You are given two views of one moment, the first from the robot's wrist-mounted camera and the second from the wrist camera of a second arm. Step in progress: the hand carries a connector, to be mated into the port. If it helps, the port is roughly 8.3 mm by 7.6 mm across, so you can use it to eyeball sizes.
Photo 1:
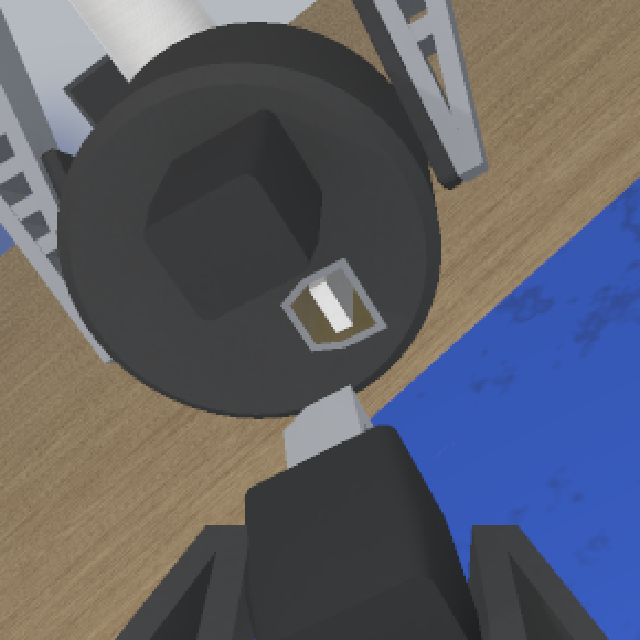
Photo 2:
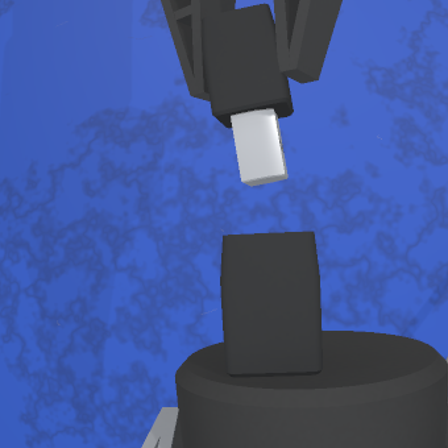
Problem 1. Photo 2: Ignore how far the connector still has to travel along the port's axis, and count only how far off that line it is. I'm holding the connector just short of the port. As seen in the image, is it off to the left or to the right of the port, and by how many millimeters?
To the left, 1.7 mm
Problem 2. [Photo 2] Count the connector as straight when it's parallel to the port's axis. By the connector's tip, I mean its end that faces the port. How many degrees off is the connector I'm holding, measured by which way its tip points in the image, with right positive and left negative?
8°
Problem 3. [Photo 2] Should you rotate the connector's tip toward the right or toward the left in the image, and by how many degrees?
Toward the left, 8°
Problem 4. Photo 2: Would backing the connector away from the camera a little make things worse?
No
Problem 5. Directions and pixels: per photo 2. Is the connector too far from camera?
No
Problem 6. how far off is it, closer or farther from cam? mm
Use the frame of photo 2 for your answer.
closer, 0.8 mm
